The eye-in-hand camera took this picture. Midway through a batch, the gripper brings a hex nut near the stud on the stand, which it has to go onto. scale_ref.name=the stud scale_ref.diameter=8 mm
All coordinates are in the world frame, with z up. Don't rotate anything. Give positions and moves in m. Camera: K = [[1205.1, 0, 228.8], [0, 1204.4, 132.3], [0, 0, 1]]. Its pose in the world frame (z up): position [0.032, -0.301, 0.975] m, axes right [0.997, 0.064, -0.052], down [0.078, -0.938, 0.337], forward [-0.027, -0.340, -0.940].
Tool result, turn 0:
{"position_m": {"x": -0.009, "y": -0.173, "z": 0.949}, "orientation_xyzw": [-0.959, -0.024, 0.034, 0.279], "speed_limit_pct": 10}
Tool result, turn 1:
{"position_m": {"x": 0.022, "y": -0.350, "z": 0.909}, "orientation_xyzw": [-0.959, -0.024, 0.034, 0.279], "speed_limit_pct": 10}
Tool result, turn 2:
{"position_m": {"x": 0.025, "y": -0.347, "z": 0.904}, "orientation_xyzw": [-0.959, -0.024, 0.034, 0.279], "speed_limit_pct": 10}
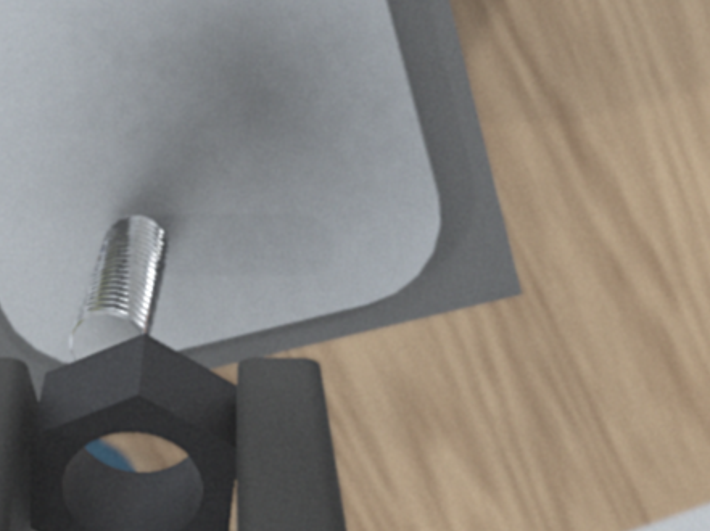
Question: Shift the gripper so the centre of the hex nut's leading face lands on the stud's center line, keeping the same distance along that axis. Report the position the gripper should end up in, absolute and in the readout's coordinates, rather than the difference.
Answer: {"x": 0.018, "y": -0.362, "z": 0.904}
